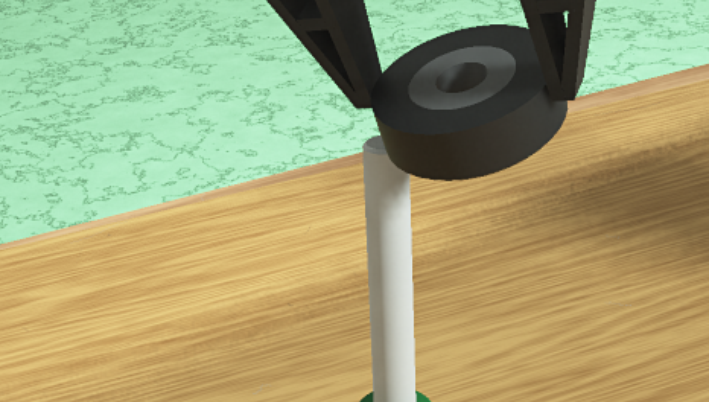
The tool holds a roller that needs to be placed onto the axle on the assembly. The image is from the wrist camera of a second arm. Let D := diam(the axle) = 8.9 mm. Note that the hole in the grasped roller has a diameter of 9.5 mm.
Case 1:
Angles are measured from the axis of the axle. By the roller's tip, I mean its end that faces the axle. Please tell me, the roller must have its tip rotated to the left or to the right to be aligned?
To the left.

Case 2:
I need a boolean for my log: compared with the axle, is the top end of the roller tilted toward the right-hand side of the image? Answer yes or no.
no

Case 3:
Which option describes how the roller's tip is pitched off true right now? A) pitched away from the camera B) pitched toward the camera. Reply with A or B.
A

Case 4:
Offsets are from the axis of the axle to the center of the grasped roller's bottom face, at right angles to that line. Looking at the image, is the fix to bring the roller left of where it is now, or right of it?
The fix is to bring it left.

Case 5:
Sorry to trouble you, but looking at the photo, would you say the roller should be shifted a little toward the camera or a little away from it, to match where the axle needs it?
away

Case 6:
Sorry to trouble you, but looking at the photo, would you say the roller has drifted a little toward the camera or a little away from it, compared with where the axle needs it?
toward

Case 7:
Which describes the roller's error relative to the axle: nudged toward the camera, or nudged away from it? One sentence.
It's nudged toward the camera.
